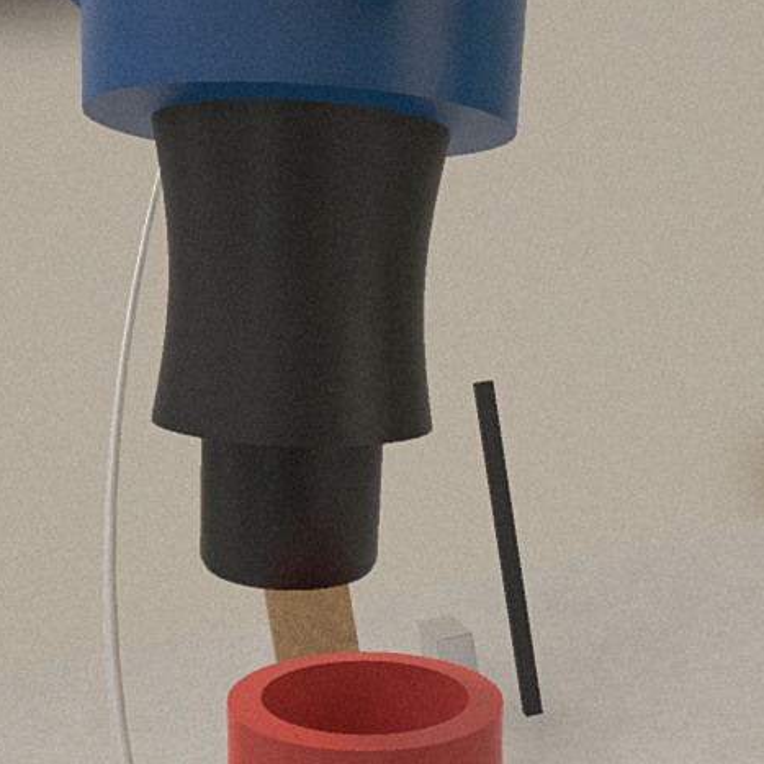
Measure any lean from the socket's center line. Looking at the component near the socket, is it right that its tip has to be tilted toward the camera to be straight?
Yes

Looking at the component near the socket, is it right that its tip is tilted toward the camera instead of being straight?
No

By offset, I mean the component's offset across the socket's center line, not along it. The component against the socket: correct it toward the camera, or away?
toward the camera

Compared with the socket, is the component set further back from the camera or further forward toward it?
Further back

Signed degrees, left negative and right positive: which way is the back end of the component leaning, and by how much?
+2.4°

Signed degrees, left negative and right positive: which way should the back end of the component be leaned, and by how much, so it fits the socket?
-2.4°

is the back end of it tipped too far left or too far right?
right

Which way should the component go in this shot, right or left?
It should go right.

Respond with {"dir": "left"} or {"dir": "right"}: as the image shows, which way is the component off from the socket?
{"dir": "left"}

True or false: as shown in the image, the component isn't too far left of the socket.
False
